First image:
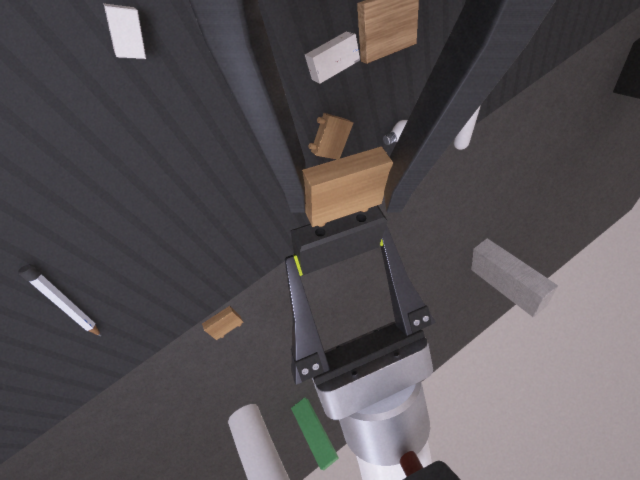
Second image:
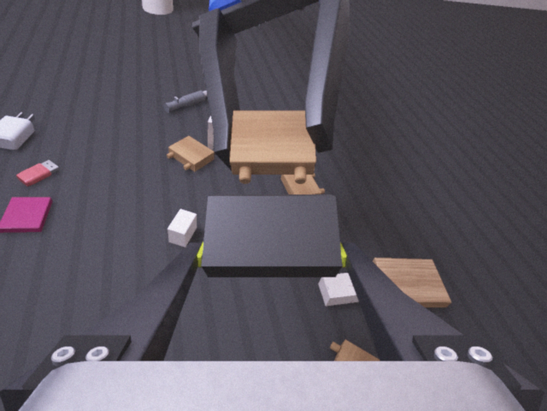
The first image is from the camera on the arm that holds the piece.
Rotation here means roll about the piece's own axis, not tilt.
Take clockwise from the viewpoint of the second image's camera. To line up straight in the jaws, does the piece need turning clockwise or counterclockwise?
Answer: Counterclockwise
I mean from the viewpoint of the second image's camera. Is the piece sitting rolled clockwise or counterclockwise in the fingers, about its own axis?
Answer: Clockwise
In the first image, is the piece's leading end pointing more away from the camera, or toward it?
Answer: Away
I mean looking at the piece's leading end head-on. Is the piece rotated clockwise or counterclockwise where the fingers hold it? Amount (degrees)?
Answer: 22° clockwise
